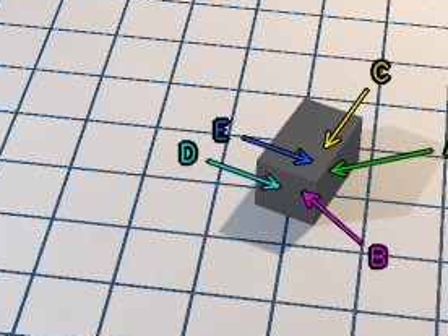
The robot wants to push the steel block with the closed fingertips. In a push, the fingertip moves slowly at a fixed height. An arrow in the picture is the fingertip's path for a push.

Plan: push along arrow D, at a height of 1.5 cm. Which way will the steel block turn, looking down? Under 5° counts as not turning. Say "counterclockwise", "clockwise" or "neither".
counterclockwise

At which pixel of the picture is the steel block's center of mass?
(309, 160)

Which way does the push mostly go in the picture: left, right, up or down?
right

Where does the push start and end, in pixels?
From (208, 161) to (278, 186)
